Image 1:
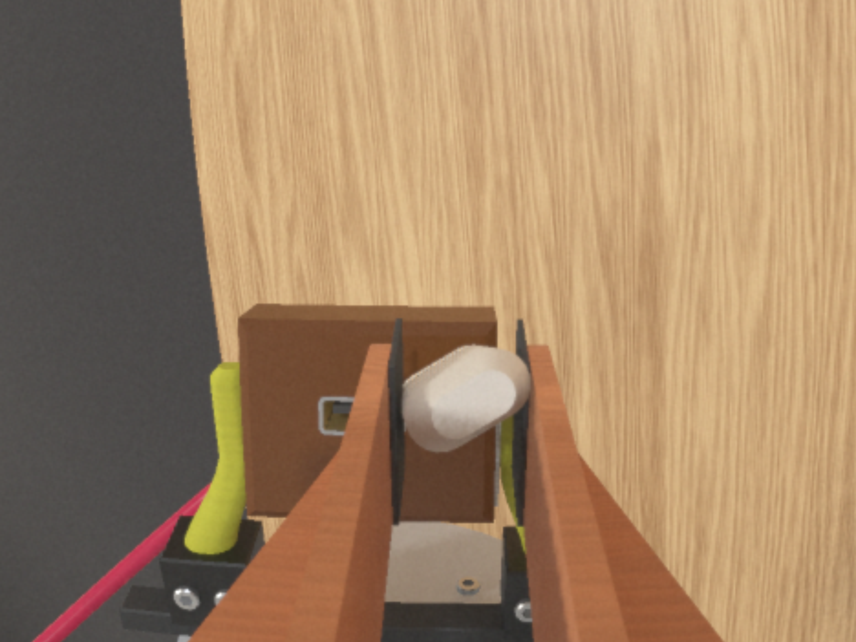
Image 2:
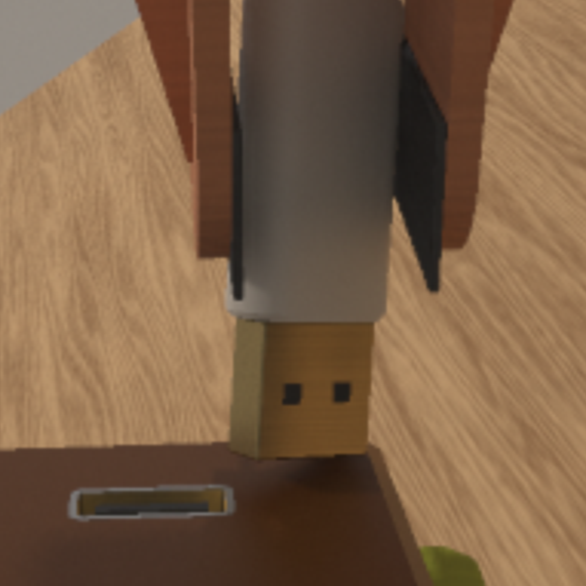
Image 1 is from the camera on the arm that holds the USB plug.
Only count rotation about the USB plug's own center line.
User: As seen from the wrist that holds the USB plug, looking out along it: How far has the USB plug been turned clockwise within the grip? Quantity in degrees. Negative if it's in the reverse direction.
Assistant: -31.0
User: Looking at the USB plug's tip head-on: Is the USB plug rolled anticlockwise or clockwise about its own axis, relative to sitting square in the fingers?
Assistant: clockwise
